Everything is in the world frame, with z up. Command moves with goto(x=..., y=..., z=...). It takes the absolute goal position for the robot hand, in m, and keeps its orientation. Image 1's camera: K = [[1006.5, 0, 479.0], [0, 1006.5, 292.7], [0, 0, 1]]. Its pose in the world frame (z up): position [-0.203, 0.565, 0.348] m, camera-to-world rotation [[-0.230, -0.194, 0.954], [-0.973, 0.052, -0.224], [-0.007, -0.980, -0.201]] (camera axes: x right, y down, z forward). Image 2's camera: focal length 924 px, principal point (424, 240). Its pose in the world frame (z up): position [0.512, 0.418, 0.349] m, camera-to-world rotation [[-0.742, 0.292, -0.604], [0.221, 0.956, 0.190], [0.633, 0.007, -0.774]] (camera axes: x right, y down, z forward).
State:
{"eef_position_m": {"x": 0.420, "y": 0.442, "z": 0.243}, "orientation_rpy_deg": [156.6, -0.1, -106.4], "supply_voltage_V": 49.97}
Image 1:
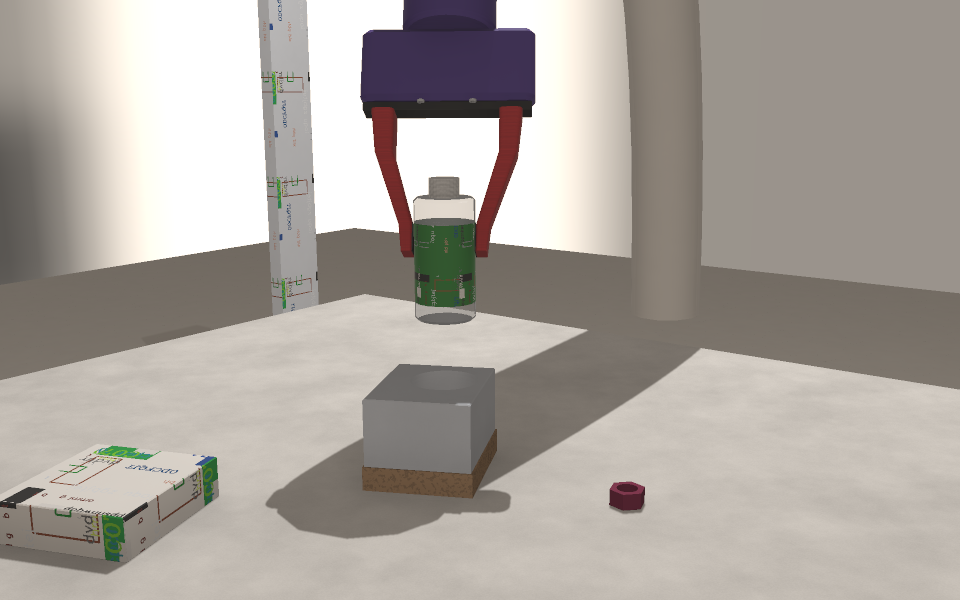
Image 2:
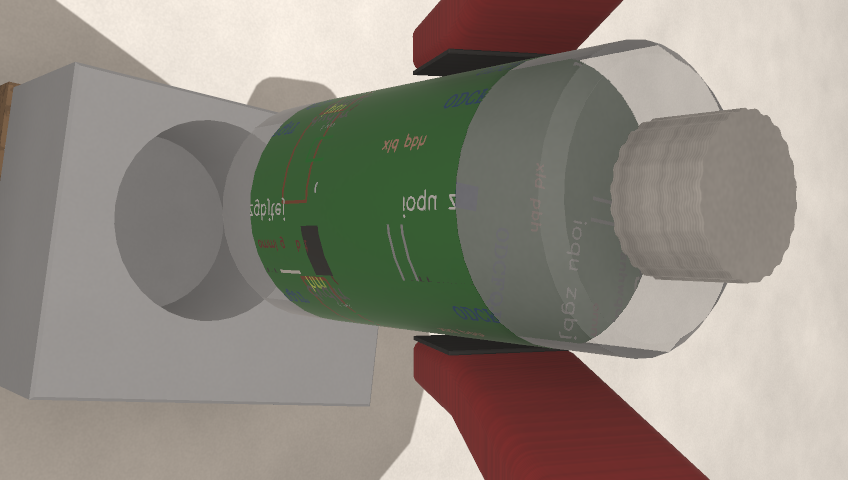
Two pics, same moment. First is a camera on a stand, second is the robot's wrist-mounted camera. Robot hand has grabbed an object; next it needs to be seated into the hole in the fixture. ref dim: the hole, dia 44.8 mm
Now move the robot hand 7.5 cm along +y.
goto(x=0.420, y=0.517, z=0.243)
